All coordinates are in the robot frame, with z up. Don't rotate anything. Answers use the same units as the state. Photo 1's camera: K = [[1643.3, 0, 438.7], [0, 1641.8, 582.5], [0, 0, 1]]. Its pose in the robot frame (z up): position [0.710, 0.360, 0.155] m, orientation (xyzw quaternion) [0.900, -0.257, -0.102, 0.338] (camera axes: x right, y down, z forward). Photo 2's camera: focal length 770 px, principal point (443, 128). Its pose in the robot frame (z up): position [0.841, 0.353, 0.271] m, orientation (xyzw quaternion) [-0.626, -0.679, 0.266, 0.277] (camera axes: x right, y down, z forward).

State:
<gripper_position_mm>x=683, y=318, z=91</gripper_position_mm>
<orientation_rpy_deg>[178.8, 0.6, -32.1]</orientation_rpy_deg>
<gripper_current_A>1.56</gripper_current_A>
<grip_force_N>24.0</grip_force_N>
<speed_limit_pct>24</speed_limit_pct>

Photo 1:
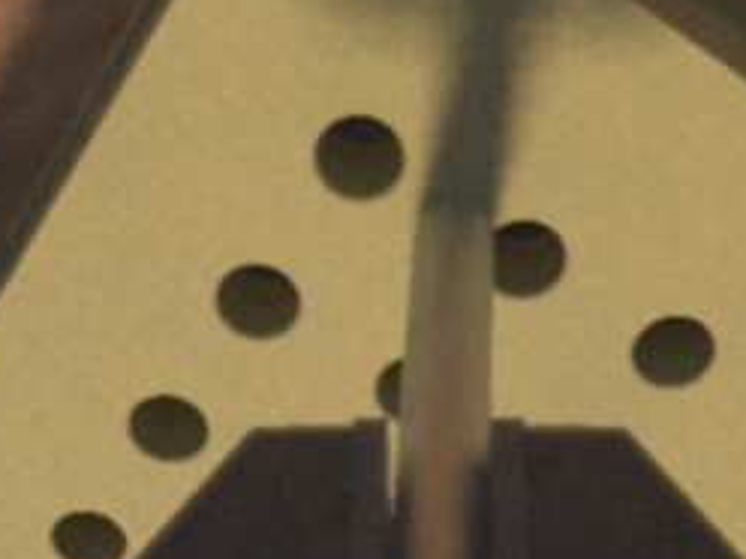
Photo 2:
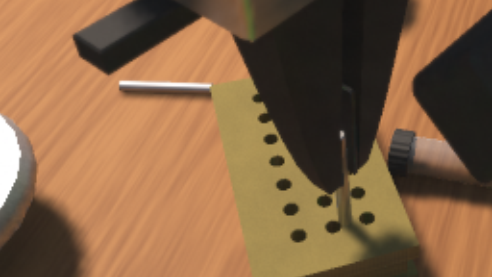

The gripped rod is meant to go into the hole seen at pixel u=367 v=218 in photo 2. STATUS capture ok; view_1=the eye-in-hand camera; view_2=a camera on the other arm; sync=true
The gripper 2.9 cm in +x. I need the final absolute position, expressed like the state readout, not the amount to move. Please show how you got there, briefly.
Now at x=683, y=318, z=91
Move by x=29, y=0, z=0
x: 683 + 29 = 712
y: 318 + 0 = 318
z: 91 + 0 = 91
Answer: x=712, y=318, z=91
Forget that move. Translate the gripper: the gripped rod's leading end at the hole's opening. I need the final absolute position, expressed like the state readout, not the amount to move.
x=681, y=325, z=91
